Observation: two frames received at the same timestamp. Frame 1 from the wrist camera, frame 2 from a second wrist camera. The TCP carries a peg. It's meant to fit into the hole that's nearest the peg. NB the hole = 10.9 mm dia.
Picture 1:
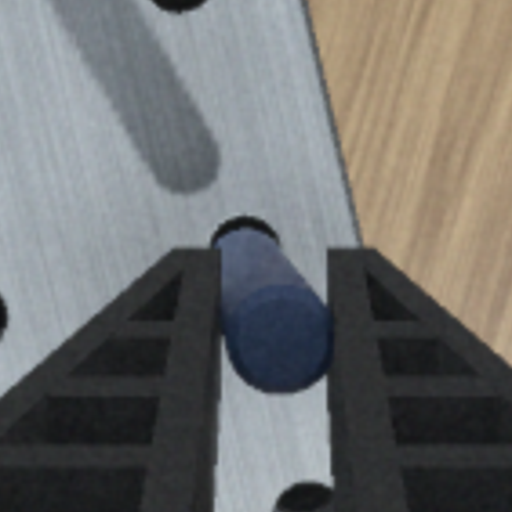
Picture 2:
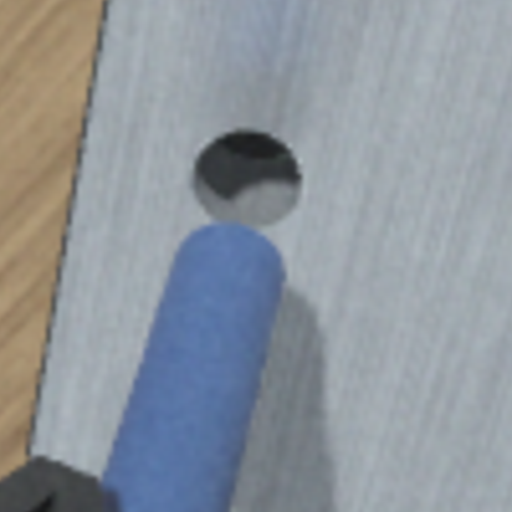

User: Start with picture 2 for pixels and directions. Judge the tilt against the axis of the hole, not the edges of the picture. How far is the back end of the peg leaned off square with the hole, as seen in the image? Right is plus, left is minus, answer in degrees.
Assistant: -2°
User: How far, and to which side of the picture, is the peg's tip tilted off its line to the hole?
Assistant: 2° to the right
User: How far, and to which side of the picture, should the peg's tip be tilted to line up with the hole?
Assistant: 2° to the left
